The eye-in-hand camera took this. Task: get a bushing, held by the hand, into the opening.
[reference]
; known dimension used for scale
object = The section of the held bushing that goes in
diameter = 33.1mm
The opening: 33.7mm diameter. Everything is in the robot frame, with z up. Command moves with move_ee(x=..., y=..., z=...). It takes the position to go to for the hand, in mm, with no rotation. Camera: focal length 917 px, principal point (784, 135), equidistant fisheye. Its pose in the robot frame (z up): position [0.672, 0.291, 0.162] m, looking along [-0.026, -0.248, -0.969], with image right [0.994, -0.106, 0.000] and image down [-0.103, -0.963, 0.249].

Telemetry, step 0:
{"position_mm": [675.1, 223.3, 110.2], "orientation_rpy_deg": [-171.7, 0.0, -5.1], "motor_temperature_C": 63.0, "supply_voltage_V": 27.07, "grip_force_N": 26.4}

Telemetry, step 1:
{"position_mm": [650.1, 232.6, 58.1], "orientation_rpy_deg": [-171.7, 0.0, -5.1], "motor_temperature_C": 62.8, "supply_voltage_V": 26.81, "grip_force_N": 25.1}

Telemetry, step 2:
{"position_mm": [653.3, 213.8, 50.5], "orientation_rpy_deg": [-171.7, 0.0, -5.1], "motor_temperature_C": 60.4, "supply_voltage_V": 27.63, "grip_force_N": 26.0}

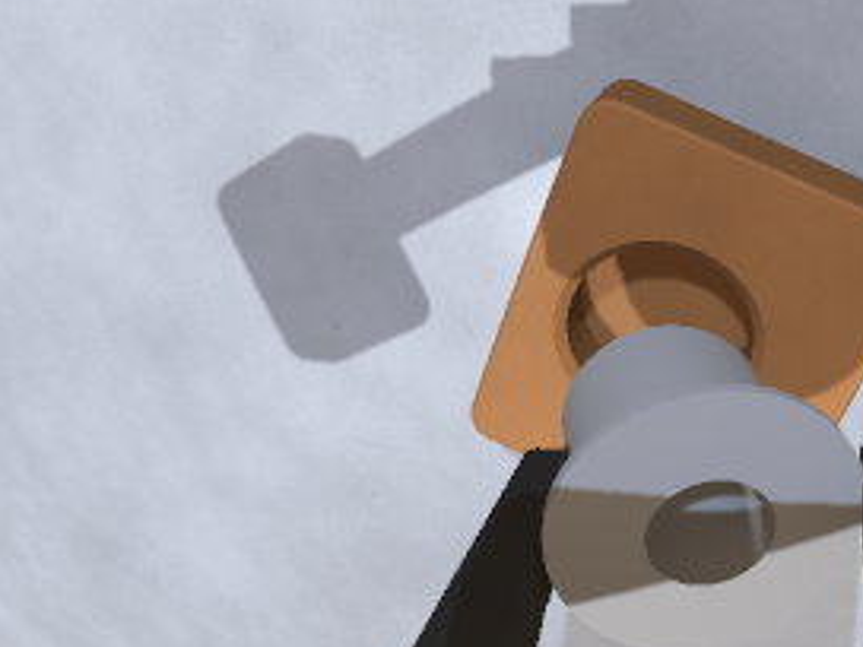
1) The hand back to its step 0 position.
move_ee(x=675.1, y=223.3, z=110.2)
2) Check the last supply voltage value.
27.63 V
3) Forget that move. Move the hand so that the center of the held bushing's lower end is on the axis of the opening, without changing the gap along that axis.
move_ee(x=651.3, y=219.9, z=50.5)
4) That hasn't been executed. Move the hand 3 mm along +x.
move_ee(x=656.3, y=213.8, z=50.5)
